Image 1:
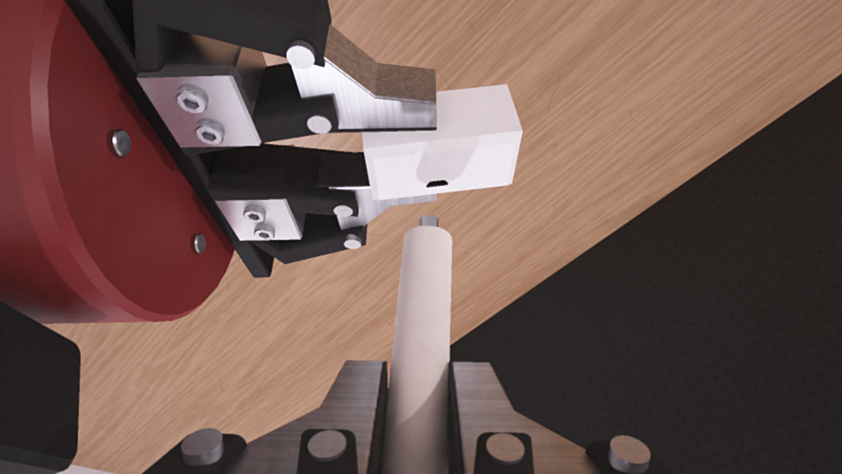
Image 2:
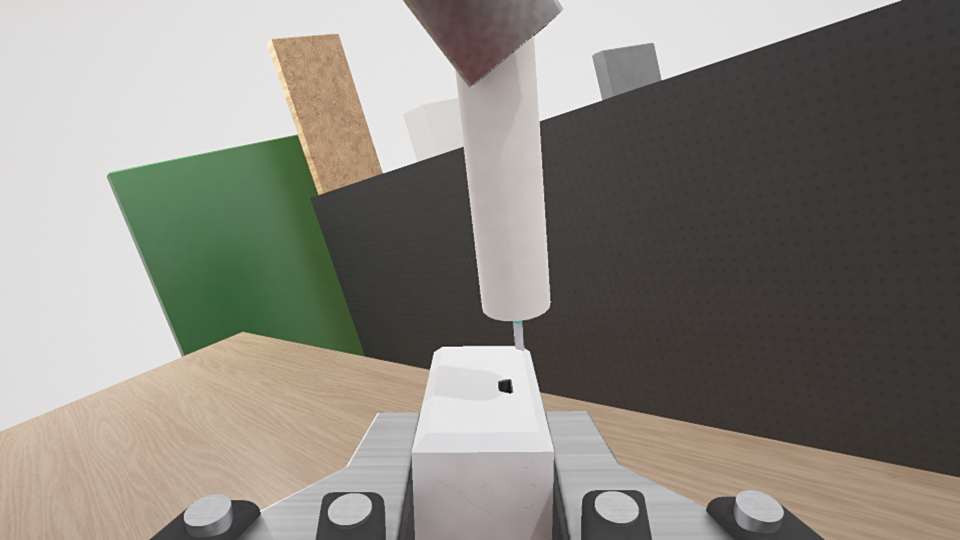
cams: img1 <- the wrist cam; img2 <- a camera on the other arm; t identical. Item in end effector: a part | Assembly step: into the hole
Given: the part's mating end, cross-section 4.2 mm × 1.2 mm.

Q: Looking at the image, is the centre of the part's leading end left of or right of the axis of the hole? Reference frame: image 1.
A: Left
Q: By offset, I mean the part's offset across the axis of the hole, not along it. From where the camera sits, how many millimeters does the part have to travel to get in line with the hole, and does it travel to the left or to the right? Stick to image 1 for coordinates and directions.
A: 3.0 mm, to the right
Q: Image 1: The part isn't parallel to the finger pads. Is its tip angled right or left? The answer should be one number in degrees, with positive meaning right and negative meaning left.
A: 2.6
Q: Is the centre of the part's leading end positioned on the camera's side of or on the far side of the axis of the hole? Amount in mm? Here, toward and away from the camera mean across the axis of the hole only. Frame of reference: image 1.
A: Far side, 1.5 mm
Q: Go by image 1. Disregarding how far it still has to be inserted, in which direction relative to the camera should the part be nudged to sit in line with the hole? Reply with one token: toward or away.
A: toward
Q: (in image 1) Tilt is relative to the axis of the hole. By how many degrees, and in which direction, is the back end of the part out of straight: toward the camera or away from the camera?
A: 6.5°, toward the camera
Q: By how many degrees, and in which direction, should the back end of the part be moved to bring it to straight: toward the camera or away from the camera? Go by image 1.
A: 6.5°, away from the camera
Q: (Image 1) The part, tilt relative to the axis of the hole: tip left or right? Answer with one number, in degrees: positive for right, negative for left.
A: 9.7
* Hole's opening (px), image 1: [437, 183]
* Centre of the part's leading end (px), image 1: [429, 217]
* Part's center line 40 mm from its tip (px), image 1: [417, 402]
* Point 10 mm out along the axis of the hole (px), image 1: [444, 220]
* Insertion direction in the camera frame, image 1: [-0.12, -0.83, 0.54]
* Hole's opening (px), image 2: [505, 386]
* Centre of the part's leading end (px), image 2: [519, 343]
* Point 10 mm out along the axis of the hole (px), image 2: [505, 319]
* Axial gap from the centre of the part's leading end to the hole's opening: 7.5 mm
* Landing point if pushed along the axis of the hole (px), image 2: [519, 394]
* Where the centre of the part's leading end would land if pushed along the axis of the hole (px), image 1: [424, 190]
